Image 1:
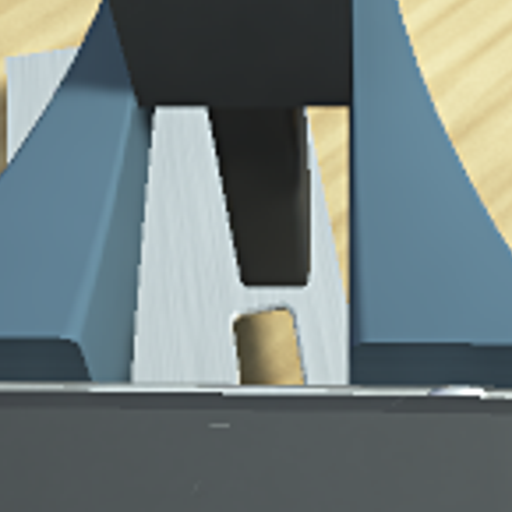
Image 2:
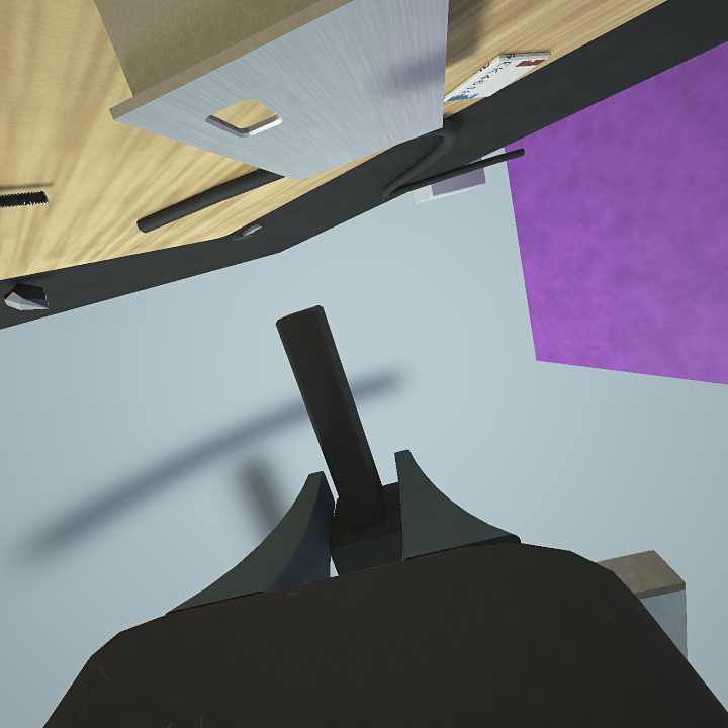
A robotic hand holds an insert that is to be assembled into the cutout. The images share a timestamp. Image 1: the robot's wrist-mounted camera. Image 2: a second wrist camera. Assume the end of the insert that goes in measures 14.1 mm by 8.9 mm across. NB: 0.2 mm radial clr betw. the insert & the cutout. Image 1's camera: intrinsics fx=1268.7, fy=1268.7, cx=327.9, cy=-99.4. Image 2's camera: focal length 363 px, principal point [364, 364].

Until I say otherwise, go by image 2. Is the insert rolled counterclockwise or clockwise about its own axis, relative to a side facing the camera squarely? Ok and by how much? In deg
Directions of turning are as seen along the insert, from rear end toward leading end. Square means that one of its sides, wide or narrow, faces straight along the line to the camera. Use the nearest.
Counterclockwise, 12 degrees
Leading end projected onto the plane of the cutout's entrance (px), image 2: [235, 123]
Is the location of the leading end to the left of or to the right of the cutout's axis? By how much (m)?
Left, 0.002 m
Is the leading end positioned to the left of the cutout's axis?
Yes
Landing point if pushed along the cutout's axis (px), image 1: [282, 356]
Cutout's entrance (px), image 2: [247, 120]
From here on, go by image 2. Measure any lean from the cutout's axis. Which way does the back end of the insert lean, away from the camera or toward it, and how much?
Toward the camera, 5 degrees.
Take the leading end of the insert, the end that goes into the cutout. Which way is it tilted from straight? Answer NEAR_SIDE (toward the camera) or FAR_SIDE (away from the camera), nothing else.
FAR_SIDE
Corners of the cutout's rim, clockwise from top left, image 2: [205, 119], [250, 98], [283, 121], [244, 137]
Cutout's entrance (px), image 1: [267, 353]
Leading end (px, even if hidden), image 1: [276, 237]
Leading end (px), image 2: [299, 311]
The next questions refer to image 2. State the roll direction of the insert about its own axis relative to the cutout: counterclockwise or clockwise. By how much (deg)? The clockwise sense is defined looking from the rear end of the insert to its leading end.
Clockwise, 11 degrees
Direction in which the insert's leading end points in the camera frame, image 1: [0.02, 0.61, 0.79]
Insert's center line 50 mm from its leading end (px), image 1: [251, 35]
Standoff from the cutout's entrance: 0.038 m
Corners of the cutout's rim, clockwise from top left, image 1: [231, 314], [290, 304], [306, 394], [244, 406]
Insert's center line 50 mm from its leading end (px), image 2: [365, 502]
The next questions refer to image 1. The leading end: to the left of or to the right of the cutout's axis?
Right
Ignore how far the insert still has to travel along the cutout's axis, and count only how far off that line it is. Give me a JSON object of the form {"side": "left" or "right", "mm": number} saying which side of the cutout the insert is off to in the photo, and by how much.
{"side": "right", "mm": 2}
